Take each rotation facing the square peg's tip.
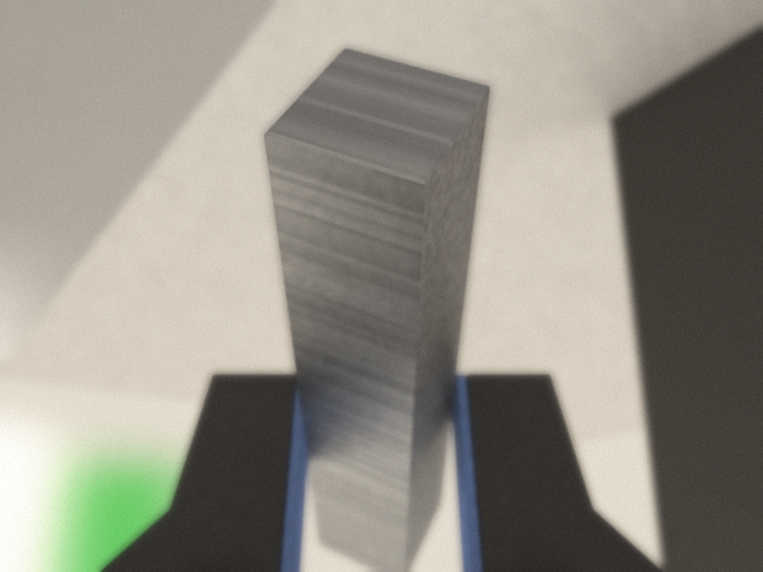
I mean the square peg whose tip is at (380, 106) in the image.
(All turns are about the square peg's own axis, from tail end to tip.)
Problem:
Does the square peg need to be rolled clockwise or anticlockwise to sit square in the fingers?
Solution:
anticlockwise
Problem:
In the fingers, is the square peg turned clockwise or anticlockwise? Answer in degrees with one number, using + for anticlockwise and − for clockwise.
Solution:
-25.6
